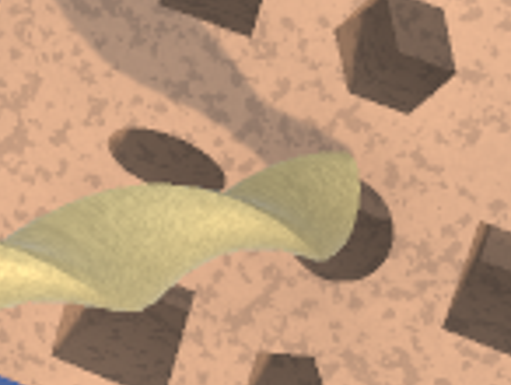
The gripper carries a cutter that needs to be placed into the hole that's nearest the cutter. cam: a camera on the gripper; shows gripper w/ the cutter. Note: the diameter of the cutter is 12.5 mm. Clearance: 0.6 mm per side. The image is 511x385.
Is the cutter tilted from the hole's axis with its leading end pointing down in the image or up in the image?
Down

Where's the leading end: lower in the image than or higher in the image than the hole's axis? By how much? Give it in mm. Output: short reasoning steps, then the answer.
Leading end at (338, 202), hole at (338, 228)
Gap along the axis ≈ 1.2 mm
Pushed straight in, it lands at (341, 199)
Its miss has a component of 28.8 px up in the image
Scale that way ≈ 8.0 px/mm
Offset = 28.8 / 8.0 = 3.6 mm
Answer: 3.6 mm higher

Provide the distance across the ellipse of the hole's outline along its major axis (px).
114

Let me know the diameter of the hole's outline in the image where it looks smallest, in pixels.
104

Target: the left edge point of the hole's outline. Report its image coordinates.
(284, 223)

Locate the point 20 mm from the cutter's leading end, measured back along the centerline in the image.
(230, 226)

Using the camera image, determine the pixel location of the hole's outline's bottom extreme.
(338, 282)

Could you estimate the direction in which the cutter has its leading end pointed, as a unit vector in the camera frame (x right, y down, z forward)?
[0.59, -0.11, 0.80]

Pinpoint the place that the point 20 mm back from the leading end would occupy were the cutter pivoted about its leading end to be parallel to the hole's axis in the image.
(290, 253)

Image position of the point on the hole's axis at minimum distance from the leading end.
(335, 231)
